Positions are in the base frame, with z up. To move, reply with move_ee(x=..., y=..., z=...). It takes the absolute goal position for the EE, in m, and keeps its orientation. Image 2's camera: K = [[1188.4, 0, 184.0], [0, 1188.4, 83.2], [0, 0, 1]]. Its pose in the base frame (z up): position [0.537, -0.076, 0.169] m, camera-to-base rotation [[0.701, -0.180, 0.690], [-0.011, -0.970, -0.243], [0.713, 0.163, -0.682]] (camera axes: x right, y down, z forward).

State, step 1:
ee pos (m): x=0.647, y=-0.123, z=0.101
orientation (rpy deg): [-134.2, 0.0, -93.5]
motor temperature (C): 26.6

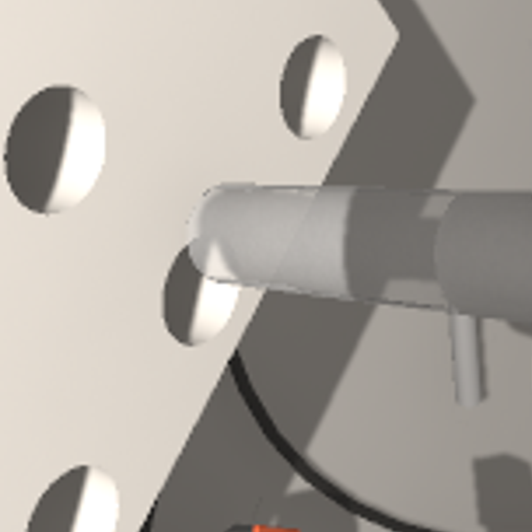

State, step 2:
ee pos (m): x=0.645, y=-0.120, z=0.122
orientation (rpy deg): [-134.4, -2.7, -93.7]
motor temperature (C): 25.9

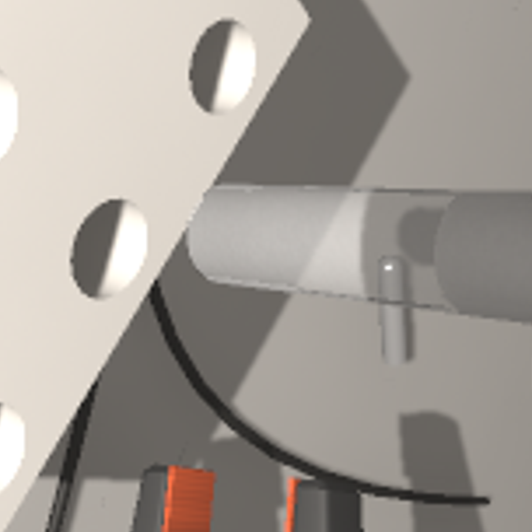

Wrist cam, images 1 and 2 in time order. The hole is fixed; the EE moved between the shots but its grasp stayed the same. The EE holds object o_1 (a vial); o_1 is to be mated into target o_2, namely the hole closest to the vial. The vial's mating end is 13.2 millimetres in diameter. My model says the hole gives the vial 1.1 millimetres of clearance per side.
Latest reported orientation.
[-134.4, -2.7, -93.7]

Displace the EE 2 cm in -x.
move_ee(x=0.625, y=-0.120, z=0.122)
